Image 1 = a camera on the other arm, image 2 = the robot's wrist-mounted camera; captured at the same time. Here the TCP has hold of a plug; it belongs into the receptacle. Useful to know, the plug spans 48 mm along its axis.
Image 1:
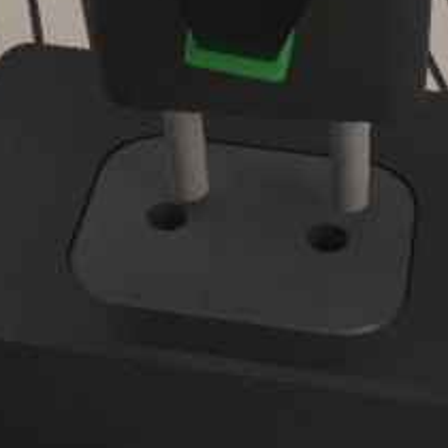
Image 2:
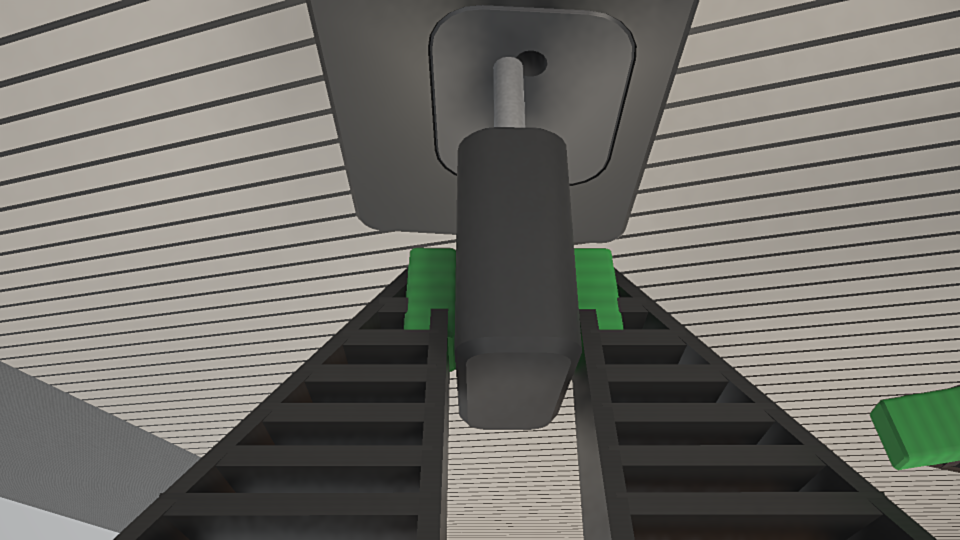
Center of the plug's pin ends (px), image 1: (268,197)
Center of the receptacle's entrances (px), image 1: (246,226)
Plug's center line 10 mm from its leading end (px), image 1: (265,132)
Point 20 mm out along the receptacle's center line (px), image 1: (254,87)
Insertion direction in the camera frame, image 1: [-0.02, 0.74, 0.67]
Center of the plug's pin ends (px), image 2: (505,107)
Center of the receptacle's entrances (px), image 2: (526,108)
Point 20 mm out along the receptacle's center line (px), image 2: (522,205)
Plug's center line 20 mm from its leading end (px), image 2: (508,212)
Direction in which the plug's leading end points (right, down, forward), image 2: [0.00, -0.88, 0.47]
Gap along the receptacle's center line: 2 mm
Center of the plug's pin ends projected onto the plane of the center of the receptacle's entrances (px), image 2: (505,98)
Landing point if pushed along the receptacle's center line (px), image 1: (267,210)

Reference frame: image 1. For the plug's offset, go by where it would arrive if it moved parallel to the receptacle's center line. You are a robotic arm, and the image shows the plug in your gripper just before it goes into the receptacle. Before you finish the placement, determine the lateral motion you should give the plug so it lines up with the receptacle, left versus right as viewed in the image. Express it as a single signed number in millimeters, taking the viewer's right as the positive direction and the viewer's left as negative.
-2 mm

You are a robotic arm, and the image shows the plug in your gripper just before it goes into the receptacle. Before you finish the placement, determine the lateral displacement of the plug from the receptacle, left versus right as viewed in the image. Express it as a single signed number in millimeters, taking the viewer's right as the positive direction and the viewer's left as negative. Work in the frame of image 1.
+2 mm

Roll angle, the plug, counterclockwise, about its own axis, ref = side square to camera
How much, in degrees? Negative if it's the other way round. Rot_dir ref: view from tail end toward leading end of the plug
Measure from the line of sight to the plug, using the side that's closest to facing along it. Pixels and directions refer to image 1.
-10

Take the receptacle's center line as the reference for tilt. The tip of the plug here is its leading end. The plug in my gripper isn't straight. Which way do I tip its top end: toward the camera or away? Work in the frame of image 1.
Away from the camera.

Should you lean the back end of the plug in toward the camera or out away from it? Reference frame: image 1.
away

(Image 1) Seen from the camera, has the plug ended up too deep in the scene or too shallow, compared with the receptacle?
Too deep

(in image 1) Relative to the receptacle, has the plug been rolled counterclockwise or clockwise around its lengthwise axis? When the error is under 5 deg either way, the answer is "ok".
ok

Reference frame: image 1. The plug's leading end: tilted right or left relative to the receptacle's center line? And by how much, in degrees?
Right, 5 deg

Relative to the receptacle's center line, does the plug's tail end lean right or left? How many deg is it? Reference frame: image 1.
Left, 5 deg
